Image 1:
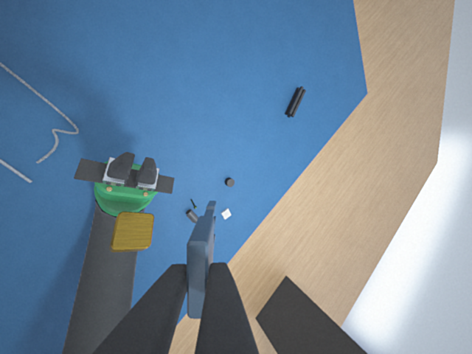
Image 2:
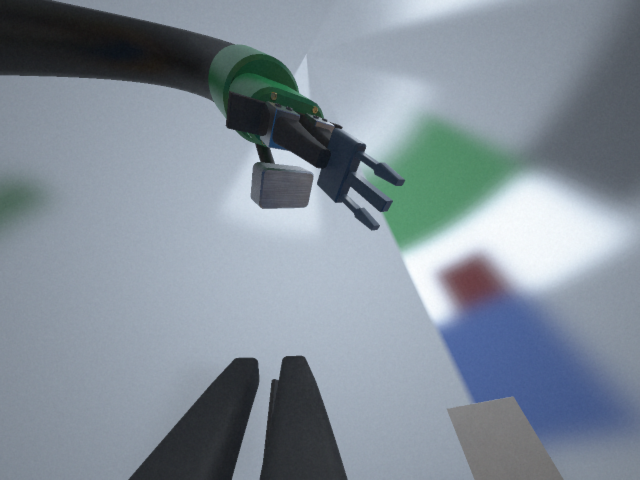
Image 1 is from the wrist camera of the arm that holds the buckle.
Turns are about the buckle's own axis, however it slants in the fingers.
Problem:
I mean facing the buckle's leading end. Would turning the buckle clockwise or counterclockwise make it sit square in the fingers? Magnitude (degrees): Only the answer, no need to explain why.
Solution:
clockwise, 4 degrees

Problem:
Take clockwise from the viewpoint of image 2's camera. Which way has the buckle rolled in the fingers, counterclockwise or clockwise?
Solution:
counterclockwise

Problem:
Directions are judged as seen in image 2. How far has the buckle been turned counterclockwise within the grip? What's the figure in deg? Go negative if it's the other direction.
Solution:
4

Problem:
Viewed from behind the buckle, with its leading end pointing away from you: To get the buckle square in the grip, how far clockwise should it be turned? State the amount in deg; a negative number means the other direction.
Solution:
-4
